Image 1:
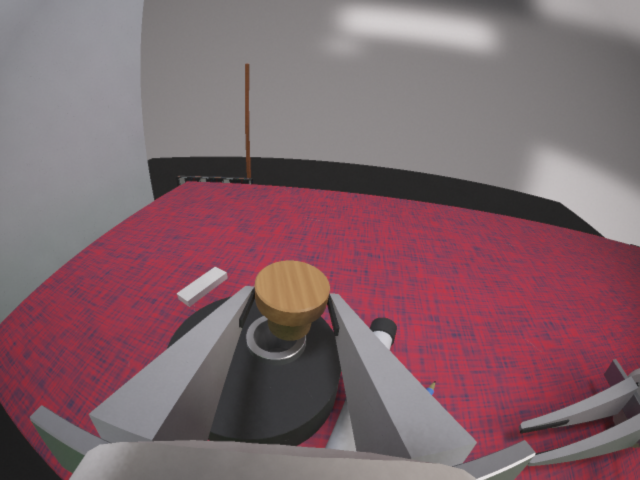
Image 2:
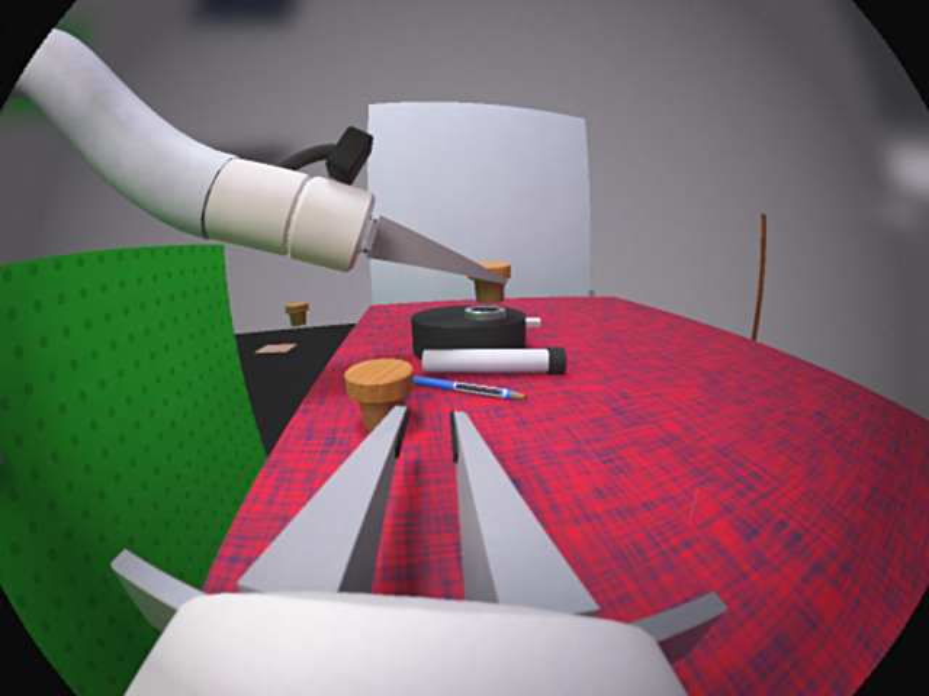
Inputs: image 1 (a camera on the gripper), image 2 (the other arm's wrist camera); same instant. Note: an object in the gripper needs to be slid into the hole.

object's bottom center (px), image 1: [289, 323]
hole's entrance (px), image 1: [275, 334]
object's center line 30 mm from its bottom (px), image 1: [291, 290]
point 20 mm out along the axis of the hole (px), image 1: [273, 314]
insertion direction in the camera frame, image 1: [-0.04, 0.87, 0.50]
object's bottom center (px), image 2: [490, 300]
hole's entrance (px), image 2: [484, 309]
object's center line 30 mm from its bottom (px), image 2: [489, 270]
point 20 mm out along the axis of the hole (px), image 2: [484, 289]
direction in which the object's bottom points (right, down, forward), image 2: [0.05, 0.92, 0.38]
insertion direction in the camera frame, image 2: [0.02, 0.96, 0.29]
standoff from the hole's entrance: 10 mm
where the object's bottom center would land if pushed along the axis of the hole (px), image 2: [490, 310]
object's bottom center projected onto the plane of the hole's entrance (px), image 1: [289, 333]
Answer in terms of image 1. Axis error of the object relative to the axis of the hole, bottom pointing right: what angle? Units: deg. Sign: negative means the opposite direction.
-4
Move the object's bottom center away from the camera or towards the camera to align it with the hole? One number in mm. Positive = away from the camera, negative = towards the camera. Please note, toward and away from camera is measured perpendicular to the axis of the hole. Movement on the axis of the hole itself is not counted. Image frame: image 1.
0
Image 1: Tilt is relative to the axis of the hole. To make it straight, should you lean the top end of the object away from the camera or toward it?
away
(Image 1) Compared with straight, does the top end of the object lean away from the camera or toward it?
toward
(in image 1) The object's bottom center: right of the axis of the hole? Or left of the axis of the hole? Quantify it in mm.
right, 9 mm
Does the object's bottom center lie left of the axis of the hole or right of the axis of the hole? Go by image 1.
right
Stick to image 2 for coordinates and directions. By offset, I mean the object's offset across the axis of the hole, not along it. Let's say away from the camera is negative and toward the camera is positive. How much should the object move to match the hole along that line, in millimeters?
-8 mm
